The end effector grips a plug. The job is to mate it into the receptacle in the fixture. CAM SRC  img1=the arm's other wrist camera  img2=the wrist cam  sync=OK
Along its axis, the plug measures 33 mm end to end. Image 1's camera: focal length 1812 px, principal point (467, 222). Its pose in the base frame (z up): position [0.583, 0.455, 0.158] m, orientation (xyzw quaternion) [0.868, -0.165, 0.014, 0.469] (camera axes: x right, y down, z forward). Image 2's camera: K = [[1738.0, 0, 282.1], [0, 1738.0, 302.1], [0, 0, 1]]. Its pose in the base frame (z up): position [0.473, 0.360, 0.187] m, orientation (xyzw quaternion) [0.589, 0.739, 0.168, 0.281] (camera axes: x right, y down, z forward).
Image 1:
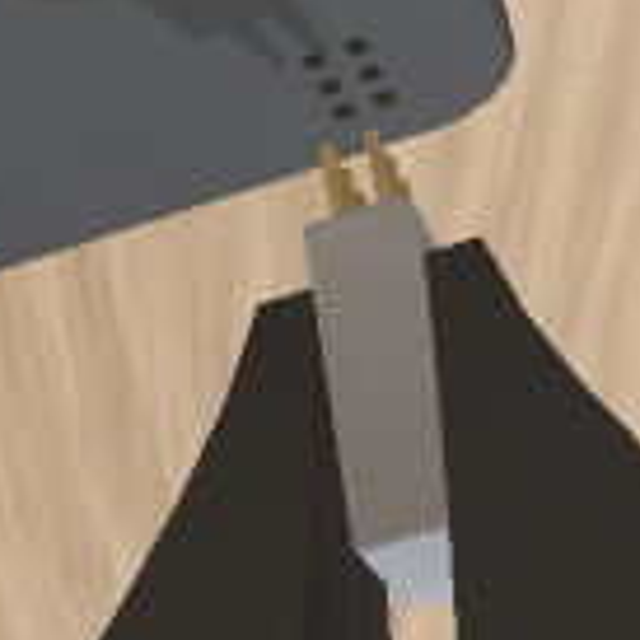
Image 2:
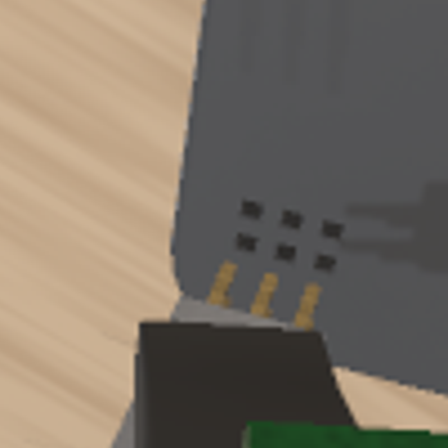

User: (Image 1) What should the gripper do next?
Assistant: It's lined up and straight, so slide it straight in.
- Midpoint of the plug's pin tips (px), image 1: (365, 165)
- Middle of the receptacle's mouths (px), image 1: (349, 81)
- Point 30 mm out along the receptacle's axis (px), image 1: (411, 413)
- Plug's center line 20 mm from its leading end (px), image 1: (407, 393)
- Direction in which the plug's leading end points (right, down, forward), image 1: [-0.18, -0.81, 0.56]
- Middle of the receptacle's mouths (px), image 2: (289, 237)
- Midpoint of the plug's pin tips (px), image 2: (268, 295)
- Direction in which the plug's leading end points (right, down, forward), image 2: [0.22, -0.58, 0.79]
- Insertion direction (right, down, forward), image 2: [0.22, -0.58, 0.79]
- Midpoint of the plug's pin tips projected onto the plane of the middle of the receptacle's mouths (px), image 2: (290, 238)
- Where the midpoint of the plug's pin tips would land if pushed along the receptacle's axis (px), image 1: (349, 80)
